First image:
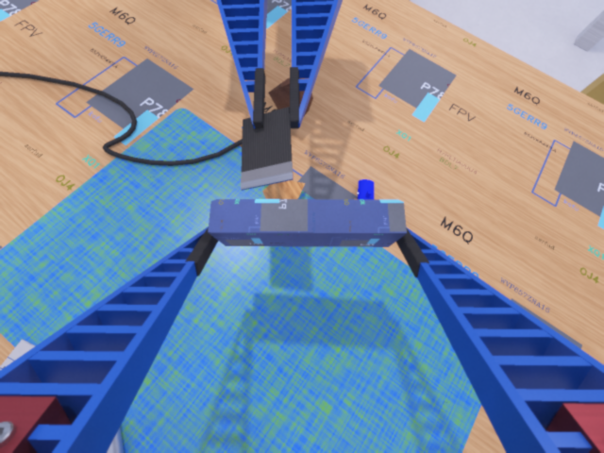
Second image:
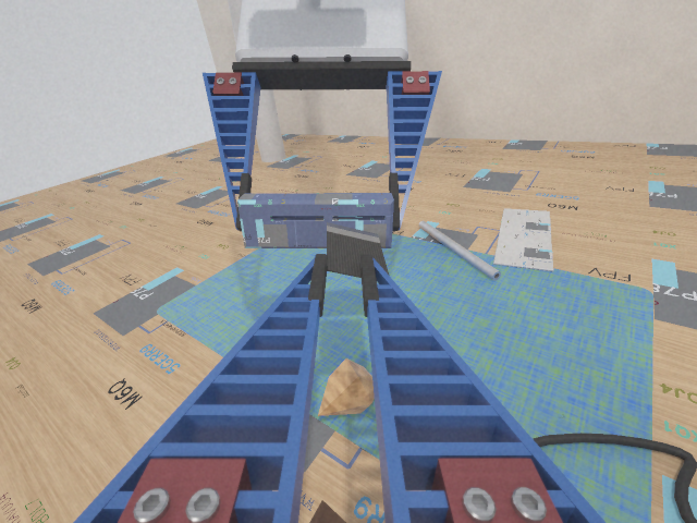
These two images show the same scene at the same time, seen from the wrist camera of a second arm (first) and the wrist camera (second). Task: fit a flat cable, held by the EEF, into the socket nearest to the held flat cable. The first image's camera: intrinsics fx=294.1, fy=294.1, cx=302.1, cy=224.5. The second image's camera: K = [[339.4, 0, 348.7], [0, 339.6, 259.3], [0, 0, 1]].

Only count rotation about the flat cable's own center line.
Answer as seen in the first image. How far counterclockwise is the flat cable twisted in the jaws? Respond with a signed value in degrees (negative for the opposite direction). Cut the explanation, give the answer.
15.1
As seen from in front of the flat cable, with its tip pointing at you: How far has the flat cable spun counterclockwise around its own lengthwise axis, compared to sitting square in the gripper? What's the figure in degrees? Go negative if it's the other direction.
15.1
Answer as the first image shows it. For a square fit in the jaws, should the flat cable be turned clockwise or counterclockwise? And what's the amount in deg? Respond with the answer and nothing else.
Clockwise, 15.1°
